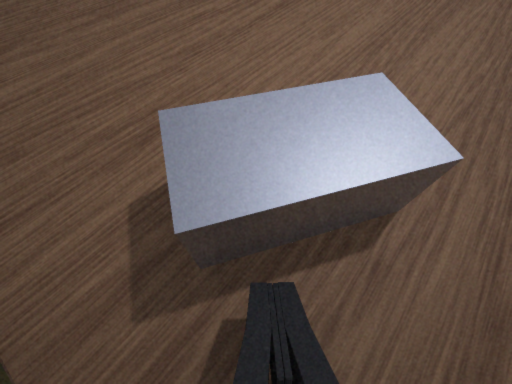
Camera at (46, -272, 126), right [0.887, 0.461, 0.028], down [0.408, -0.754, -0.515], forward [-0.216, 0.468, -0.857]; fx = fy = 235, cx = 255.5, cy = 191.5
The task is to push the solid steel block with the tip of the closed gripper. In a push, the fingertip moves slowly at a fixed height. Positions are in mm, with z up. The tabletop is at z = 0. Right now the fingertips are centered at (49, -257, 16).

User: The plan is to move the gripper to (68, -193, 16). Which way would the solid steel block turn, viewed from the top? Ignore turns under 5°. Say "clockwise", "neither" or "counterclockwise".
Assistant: counterclockwise
